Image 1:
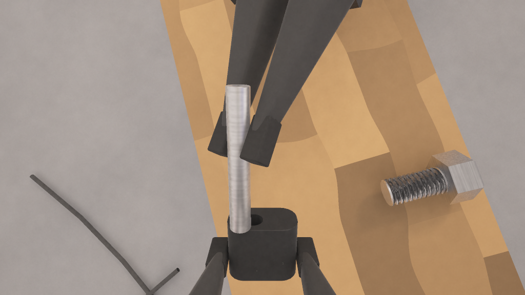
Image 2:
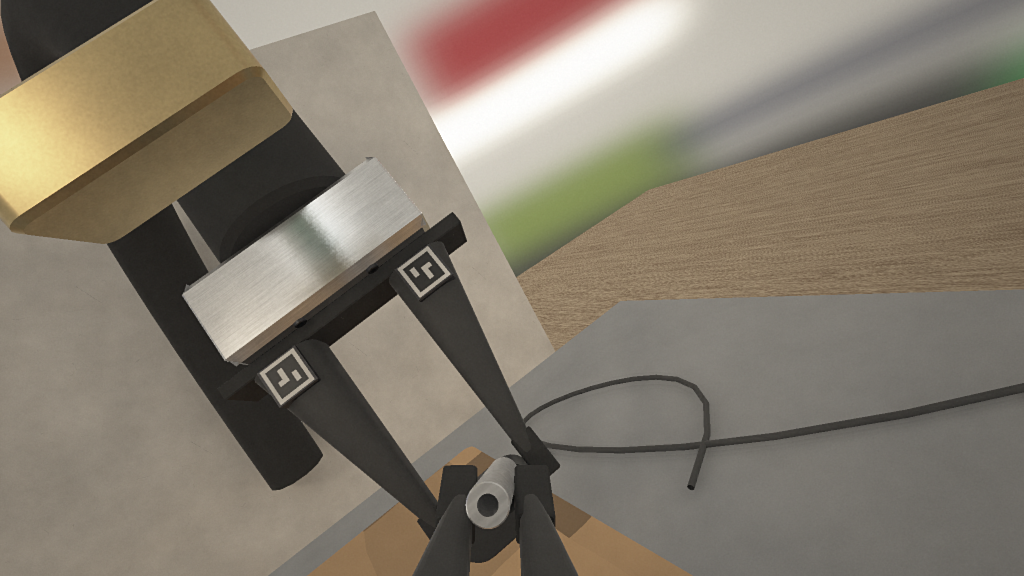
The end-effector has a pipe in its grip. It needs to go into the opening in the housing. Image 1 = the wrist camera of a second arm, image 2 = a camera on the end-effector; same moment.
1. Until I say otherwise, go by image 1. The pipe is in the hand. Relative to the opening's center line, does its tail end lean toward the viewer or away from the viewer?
toward

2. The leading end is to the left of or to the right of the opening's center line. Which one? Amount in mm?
6.0 mm left

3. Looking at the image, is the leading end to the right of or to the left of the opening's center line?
left

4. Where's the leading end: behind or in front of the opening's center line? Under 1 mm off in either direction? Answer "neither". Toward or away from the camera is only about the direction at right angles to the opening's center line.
in front
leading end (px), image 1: (240, 226)
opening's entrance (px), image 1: (252, 219)
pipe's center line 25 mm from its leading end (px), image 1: (239, 178)
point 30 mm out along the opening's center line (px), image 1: (252, 162)
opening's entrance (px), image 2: (503, 498)
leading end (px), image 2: (503, 472)
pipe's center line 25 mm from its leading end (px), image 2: (499, 481)
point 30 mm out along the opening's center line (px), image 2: (502, 519)
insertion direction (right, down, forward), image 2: [0.00, 0.21, 0.98]
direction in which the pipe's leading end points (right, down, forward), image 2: [0.04, 0.24, 0.97]
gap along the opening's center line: 0.4 mm
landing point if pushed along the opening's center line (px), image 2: (503, 471)
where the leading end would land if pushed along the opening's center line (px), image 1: (240, 227)
